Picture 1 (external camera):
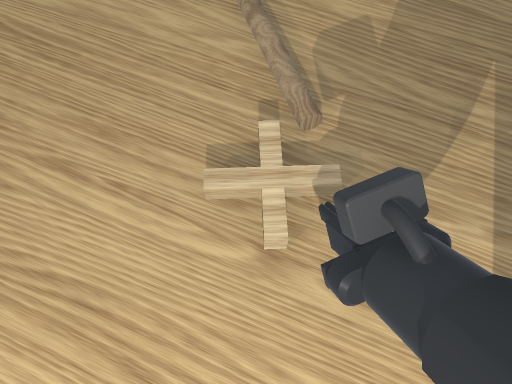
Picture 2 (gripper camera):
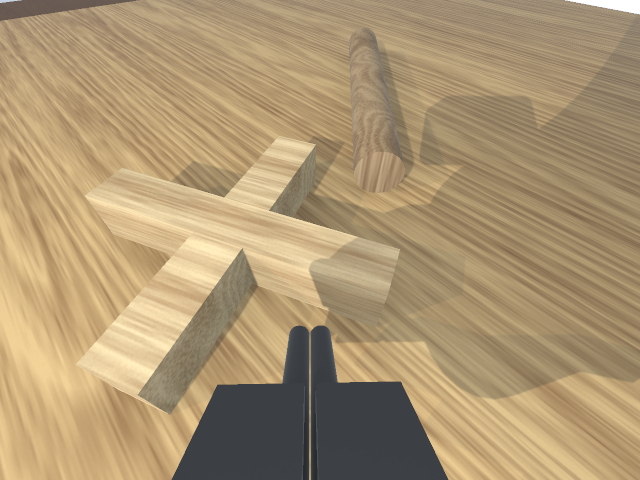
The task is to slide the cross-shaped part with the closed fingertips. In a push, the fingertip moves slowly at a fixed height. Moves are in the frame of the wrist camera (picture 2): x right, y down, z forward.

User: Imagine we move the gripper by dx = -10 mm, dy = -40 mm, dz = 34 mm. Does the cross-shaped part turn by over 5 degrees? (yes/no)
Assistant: yes
